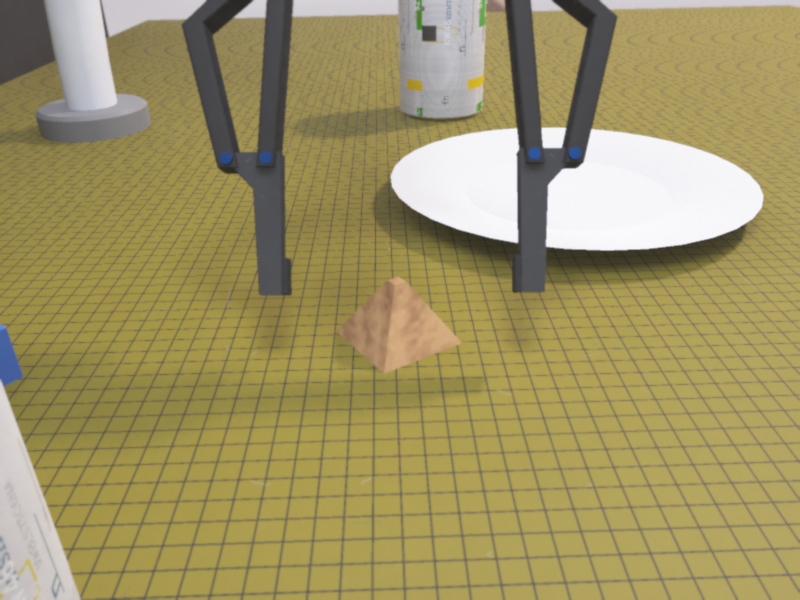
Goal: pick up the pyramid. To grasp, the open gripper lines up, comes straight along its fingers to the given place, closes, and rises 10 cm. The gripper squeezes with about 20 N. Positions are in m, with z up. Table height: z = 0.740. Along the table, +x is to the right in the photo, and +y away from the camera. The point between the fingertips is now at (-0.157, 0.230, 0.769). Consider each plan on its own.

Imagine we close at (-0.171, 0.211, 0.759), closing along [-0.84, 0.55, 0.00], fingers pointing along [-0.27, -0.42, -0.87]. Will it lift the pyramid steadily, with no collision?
No.

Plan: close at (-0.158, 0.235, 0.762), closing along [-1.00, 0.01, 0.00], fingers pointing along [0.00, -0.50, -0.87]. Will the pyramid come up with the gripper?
No
